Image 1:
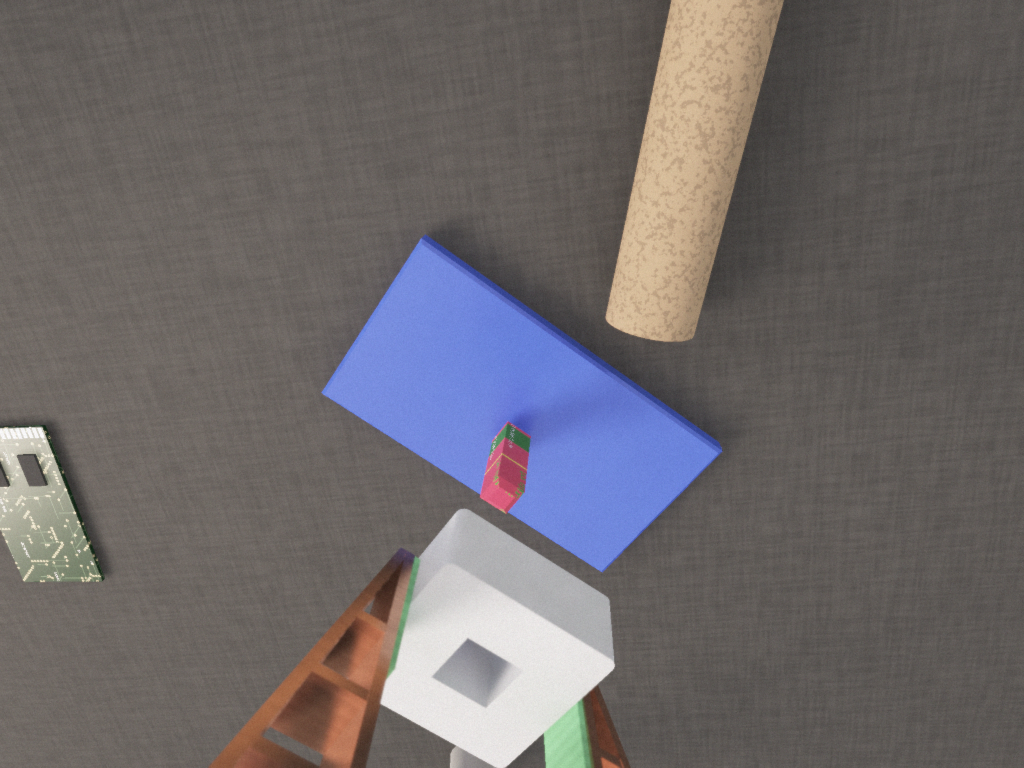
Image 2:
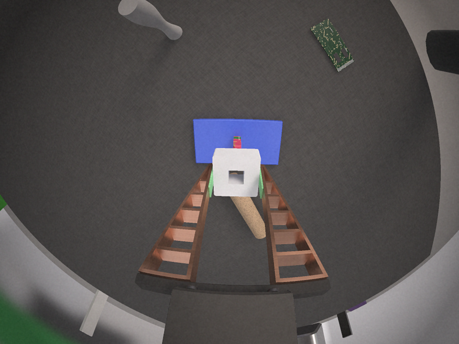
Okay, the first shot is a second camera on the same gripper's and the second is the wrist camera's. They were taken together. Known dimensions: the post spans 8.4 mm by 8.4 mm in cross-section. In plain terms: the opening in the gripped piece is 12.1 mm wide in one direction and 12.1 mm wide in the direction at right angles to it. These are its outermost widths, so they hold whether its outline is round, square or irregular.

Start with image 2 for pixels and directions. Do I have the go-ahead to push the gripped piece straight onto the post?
Yes. It's lined up and straight, so guide it straight on.
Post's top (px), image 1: (501, 498)
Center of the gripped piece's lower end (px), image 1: (487, 609)
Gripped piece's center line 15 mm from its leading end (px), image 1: (478, 668)
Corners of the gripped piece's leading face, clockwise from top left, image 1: (462, 504), (613, 599), (508, 700), (367, 619)
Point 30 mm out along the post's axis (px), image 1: (489, 574)
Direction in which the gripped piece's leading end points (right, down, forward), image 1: [0.08, -0.41, 0.91]
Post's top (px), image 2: (237, 149)
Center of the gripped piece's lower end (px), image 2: (236, 168)
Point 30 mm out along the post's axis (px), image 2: (237, 161)
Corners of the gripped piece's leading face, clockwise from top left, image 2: (214, 147), (258, 148), (255, 186), (216, 185)
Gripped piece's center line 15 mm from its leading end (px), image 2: (236, 176)
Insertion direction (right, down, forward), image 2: [0.04, -0.47, 0.88]
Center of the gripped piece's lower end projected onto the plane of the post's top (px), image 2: (236, 150)
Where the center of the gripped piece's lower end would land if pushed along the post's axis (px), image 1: (504, 497)
